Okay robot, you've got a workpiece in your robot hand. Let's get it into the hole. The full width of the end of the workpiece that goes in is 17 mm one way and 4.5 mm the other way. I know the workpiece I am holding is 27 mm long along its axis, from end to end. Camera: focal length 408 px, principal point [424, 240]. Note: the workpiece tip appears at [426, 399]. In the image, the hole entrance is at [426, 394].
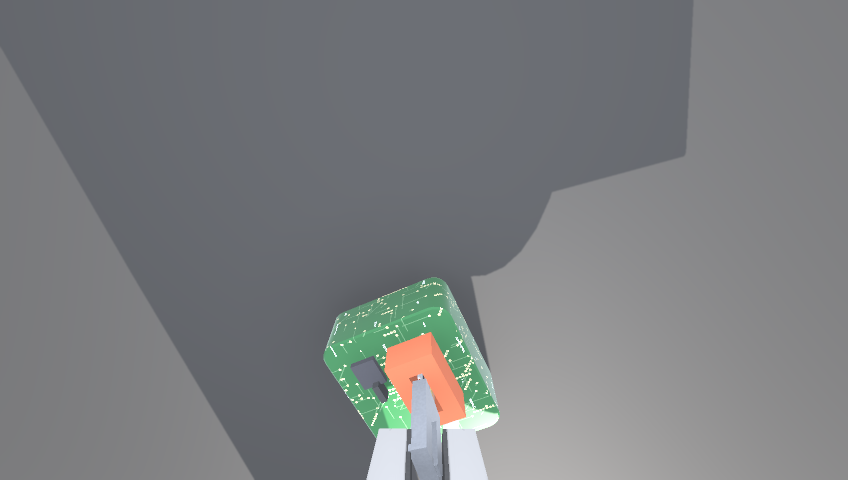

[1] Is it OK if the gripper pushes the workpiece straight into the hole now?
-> Not yet. Twist the workpiece 8.5° anticlockwise, as seen from its tail end. Then push it straight in.
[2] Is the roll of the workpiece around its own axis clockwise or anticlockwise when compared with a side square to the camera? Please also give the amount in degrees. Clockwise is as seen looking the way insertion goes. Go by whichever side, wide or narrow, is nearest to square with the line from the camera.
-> Anticlockwise, 15.4°
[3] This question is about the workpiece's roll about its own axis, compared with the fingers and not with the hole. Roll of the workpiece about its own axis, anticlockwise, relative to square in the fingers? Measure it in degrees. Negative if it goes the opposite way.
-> 15.8
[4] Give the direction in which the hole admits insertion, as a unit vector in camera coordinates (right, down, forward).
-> [0.00, -0.38, 0.92]
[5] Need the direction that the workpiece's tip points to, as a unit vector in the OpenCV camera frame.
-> [0.00, -0.38, 0.92]
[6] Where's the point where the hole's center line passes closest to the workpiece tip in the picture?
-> [426, 399]
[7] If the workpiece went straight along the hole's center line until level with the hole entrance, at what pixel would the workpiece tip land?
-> [426, 394]
